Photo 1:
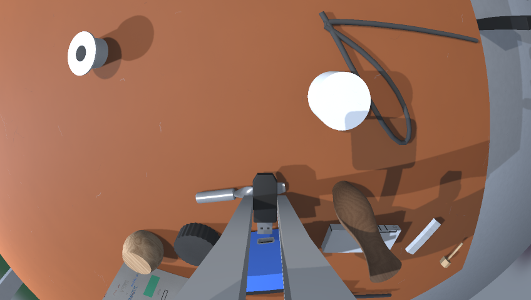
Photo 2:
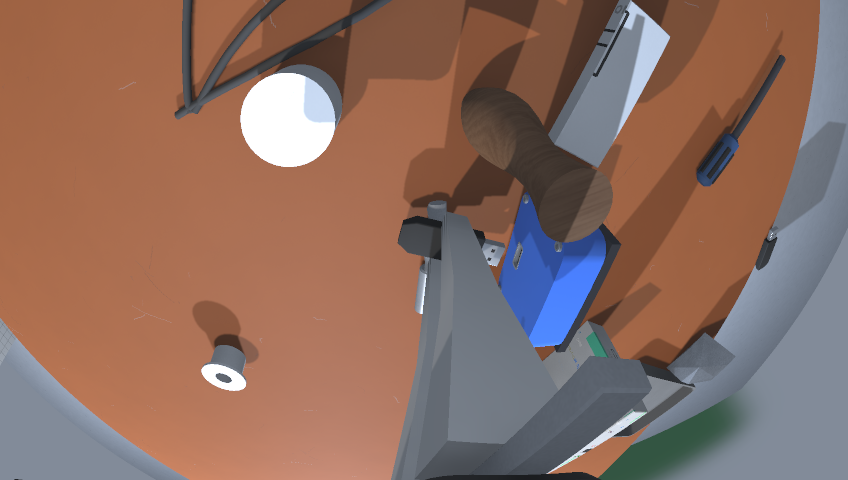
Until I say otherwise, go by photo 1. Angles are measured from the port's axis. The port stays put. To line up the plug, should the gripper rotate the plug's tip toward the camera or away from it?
Rotate the tip 5.5° away from the camera.

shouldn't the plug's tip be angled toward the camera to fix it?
no

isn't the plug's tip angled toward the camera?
yes

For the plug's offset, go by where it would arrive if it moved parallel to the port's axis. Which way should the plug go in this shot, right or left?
It should go left.

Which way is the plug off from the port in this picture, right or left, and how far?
Right, 1 mm

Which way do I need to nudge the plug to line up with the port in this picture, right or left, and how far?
Left, 1 mm

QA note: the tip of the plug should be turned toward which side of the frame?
Right

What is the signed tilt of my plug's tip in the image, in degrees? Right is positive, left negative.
-10.3°
